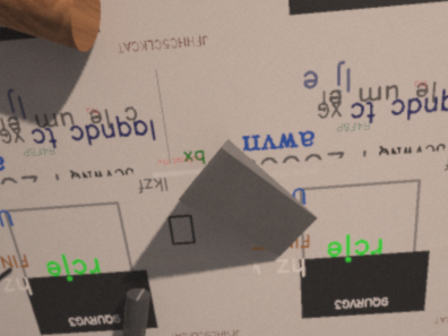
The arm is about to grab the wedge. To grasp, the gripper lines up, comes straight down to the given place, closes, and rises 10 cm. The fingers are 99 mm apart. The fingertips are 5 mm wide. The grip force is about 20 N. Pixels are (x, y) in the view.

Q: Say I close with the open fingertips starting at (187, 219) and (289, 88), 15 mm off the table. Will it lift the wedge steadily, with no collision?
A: Yes
